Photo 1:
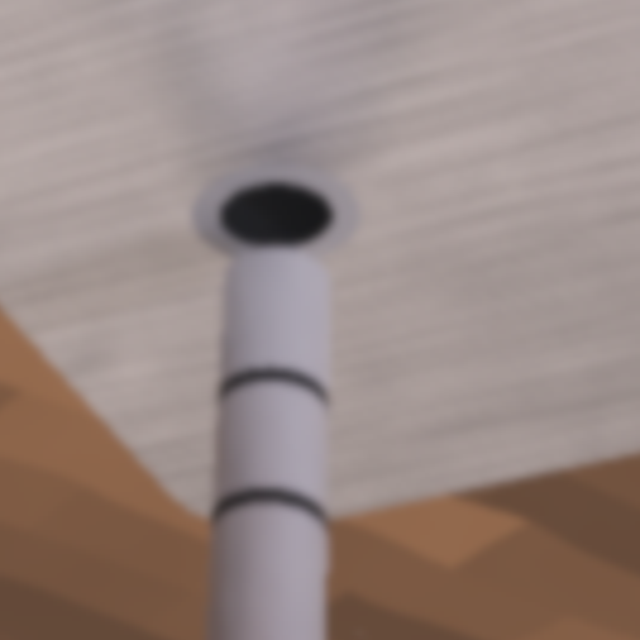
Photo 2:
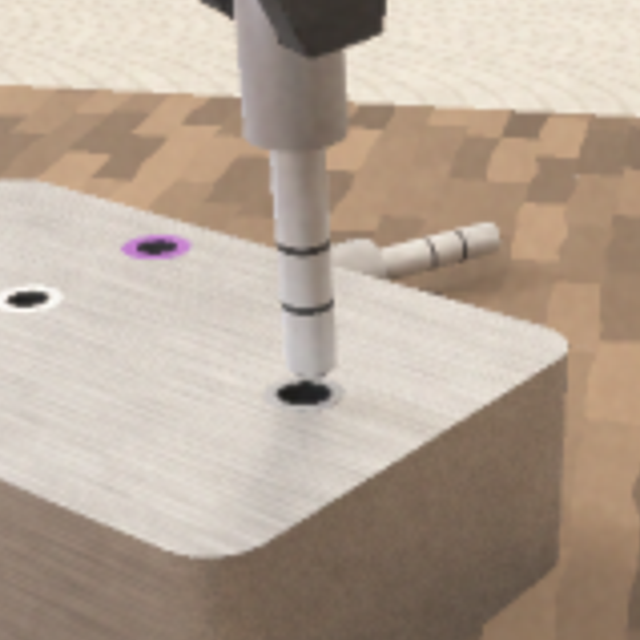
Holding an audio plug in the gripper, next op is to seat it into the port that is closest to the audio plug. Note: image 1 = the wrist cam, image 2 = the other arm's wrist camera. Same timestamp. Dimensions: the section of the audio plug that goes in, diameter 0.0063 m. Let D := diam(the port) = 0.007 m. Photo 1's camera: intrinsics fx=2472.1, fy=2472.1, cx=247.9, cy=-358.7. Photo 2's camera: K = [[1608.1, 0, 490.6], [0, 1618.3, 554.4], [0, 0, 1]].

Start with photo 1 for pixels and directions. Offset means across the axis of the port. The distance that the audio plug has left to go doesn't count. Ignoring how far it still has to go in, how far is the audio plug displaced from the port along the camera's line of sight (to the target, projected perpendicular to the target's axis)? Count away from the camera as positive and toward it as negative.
+1.2 mm

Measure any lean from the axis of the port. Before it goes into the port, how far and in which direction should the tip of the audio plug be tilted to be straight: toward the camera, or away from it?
2° toward the camera

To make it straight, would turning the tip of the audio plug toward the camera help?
Yes

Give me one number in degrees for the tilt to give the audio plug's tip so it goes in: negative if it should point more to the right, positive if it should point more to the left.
+2°

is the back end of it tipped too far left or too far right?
left

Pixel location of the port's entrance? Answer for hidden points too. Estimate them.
[276, 215]

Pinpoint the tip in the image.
[277, 266]

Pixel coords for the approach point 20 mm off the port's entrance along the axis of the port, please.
[279, 524]

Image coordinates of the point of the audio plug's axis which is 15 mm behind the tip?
[269, 493]

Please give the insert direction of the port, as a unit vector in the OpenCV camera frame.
[0.00, -0.67, 0.74]

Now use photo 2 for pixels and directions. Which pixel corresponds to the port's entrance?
[304, 393]

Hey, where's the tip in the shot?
[311, 370]

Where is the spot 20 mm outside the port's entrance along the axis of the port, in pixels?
[296, 238]

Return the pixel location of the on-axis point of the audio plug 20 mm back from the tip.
[301, 217]

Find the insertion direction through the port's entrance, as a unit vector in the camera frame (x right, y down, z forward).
[-0.02, 0.85, 0.52]

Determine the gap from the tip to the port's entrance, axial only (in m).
0.0028

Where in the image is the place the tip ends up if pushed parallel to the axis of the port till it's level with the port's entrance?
[312, 391]

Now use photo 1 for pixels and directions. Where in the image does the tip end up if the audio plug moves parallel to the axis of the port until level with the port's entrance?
[276, 227]
